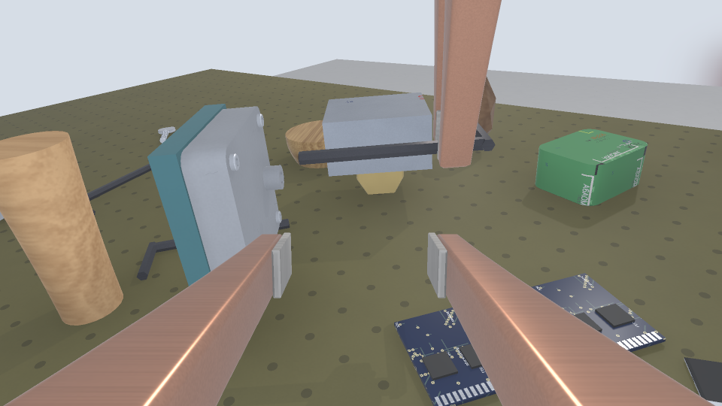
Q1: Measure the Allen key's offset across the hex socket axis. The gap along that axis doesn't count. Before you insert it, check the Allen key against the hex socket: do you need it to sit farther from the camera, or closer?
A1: Farther

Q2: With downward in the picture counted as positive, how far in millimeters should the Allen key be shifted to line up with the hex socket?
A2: +6.9 mm

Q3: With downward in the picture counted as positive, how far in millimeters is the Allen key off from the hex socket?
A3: -6.9 mm

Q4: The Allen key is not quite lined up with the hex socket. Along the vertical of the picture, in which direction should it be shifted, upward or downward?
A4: Downward
